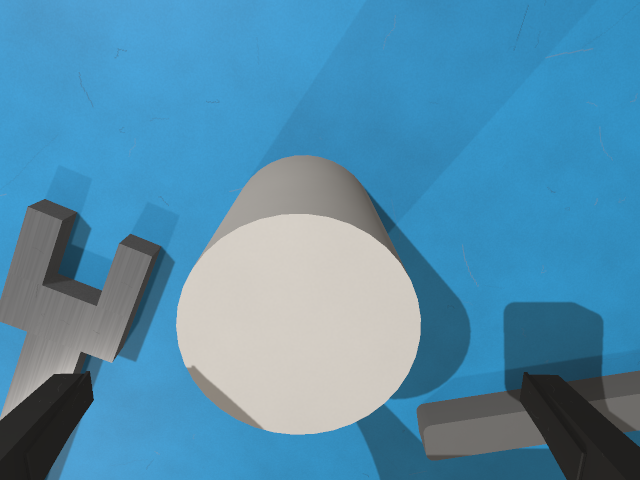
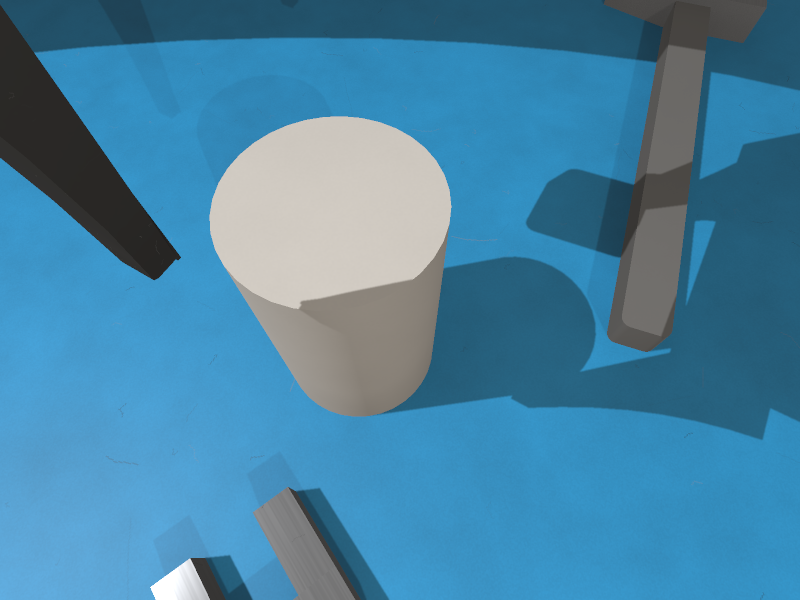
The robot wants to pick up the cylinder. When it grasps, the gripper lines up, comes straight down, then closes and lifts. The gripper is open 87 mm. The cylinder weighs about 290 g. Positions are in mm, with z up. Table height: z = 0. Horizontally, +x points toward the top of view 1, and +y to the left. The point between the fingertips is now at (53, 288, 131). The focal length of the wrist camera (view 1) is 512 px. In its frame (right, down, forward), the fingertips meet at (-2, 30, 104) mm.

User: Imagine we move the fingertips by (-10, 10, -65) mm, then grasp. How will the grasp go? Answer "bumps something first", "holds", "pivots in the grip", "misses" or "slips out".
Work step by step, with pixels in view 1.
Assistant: Open fingertips: (146, 300) and (409, 301)
Their height above the table: 66 mm
Way in: clear.
The fingers overlap it by 36 mm from their tips.
Width at the pads: 62 mm
Once gripped, the pads press on it about 10° from head-on.
Weight: about 290 g
Center of mass: (302, 264), 7 mm horizontally from the middle of where it's gripped
The pads can hold that.
Answer: holds

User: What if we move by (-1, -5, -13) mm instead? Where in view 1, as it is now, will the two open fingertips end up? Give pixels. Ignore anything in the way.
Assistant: (137, 357) and (518, 358)

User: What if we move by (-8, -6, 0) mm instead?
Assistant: (128, 417) and (547, 417)

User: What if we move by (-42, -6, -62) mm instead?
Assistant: (200, 390) and (454, 391)

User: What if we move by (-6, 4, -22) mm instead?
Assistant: (113, 357) and (465, 358)
